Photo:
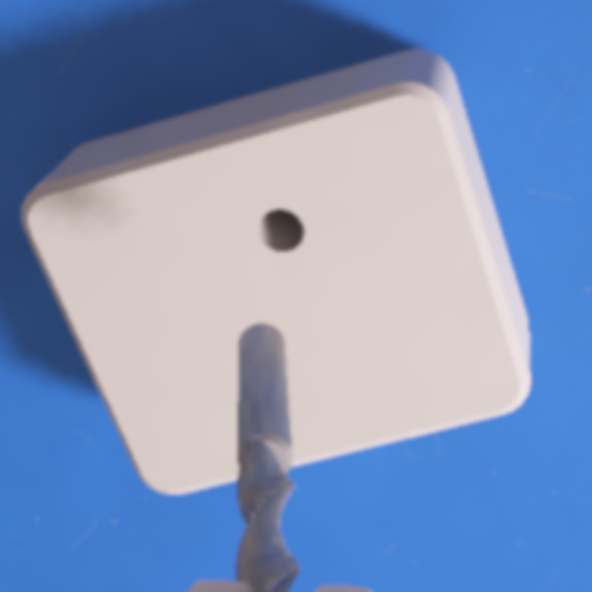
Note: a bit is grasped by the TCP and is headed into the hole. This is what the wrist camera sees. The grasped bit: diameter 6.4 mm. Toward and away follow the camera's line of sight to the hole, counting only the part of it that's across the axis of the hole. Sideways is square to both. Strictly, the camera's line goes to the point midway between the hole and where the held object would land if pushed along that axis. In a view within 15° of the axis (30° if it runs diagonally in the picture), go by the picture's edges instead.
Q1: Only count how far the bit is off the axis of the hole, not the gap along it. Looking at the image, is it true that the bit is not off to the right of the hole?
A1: No

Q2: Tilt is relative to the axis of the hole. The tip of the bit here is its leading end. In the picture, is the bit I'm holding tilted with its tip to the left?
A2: Yes

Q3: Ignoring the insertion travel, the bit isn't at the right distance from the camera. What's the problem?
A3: It's too far from the camera.
